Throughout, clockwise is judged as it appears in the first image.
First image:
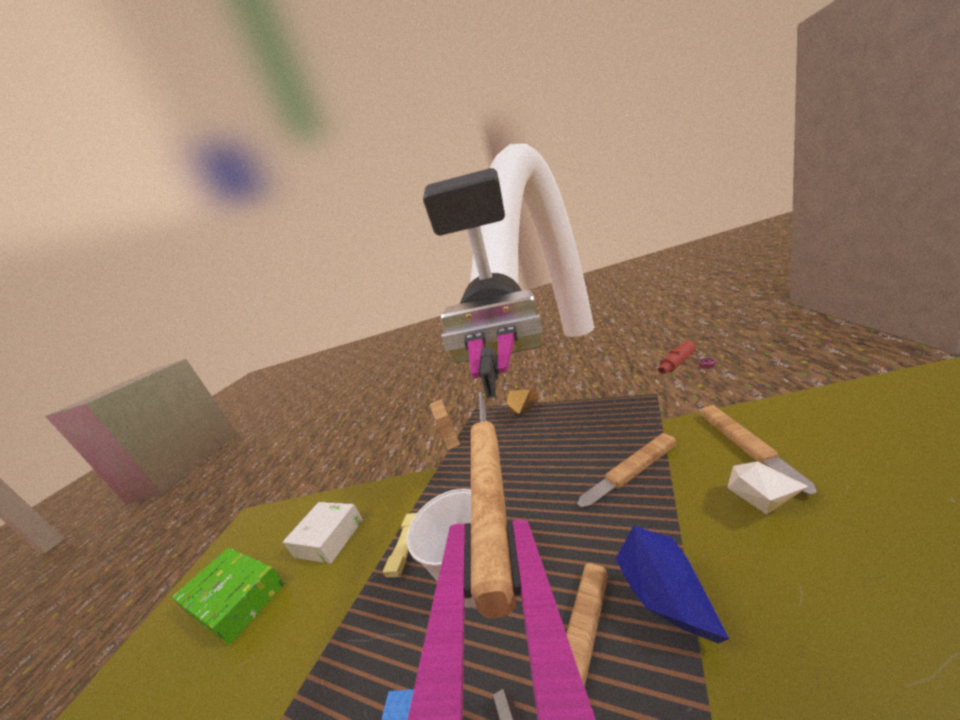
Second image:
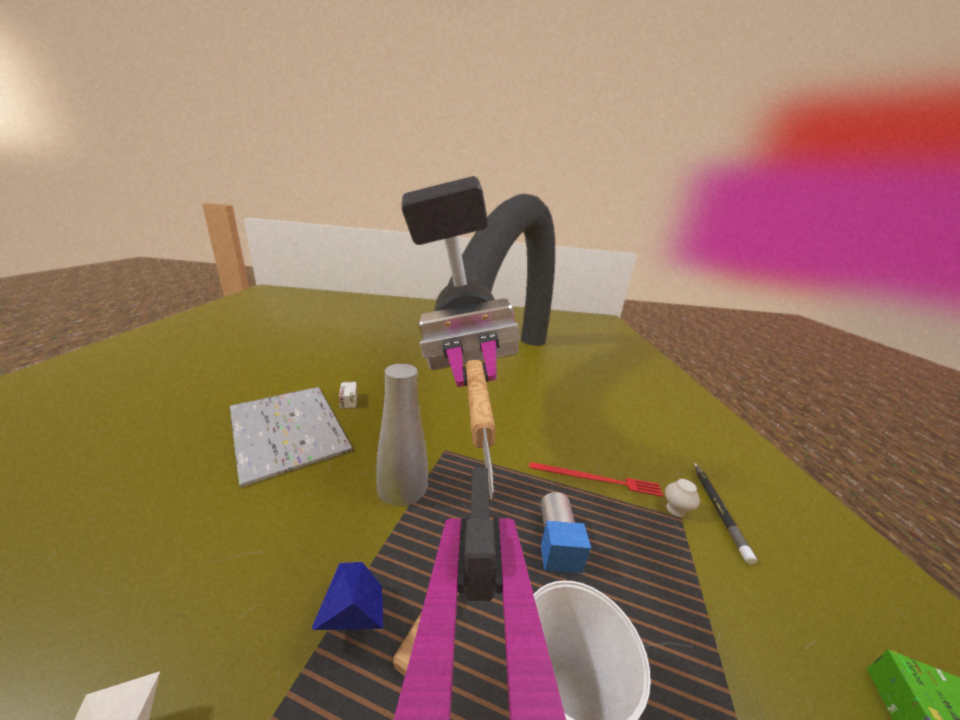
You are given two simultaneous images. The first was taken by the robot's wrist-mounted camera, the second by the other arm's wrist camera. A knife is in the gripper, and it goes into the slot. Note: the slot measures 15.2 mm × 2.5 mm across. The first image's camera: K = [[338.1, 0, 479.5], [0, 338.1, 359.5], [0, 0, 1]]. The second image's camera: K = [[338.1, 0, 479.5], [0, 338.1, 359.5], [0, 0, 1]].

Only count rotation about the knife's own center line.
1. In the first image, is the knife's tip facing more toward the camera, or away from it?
Away

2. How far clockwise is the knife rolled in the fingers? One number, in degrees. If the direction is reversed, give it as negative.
-10
